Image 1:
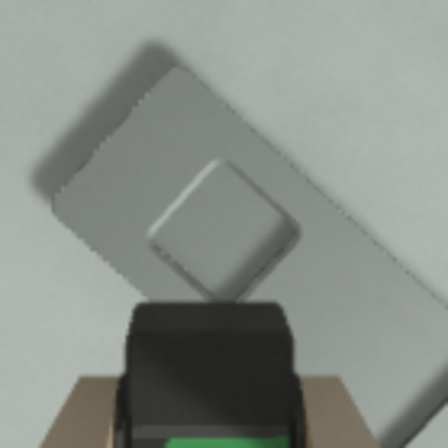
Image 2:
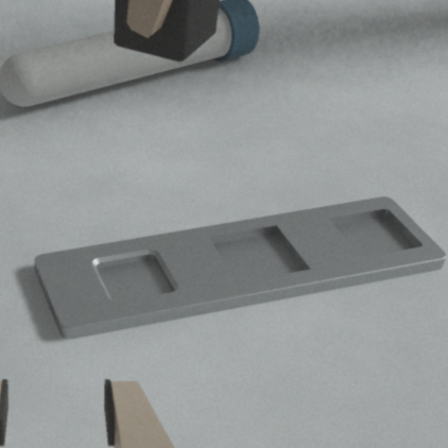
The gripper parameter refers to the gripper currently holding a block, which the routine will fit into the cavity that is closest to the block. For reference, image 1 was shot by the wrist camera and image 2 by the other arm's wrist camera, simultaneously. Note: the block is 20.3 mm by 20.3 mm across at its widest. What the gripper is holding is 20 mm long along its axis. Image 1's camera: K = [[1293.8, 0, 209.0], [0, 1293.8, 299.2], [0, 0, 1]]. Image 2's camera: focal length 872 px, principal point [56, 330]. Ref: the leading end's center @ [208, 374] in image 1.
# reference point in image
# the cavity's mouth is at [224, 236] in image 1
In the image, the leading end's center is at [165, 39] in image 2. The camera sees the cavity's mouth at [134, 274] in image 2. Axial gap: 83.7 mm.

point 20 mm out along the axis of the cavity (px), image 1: [228, 251]
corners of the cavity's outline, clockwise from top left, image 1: [220, 160], [299, 232], [227, 310], [148, 240]
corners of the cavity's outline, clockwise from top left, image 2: [94, 260], [154, 250], [176, 288], [113, 300]
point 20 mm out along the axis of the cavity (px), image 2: [137, 224]
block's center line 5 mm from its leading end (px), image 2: [166, 21]
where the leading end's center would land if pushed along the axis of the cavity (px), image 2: [145, 290]
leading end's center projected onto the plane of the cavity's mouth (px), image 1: [196, 270]
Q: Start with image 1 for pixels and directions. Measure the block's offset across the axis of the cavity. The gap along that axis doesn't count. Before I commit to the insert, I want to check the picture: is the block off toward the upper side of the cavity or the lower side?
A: It's off toward the lower side in the picture.
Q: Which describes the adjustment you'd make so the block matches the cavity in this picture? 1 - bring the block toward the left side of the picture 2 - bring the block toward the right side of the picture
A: 2
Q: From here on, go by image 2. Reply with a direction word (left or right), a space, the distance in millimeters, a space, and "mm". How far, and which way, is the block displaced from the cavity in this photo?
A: right 4 mm
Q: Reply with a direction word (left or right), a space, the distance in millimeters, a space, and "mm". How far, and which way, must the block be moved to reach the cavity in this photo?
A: left 4 mm
